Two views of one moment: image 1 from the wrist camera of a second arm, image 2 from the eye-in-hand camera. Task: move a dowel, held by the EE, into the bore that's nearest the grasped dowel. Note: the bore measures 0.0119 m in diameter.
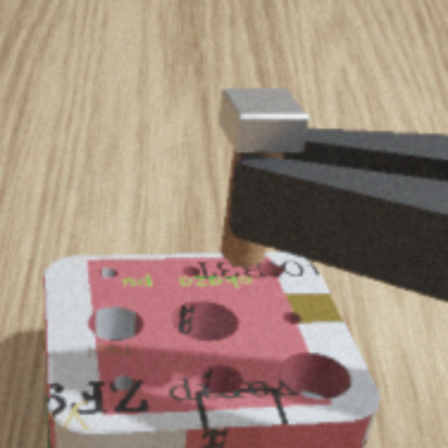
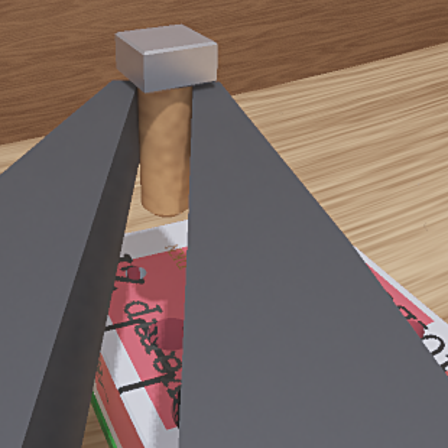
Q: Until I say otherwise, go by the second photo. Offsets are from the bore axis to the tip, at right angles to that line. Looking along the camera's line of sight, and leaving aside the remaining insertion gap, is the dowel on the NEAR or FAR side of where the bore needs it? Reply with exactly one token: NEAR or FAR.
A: NEAR

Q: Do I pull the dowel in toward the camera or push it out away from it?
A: Push it out away from the camera, 0.9 mm.

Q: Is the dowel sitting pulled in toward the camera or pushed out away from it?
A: Pulled in toward the camera, 0.9 mm.
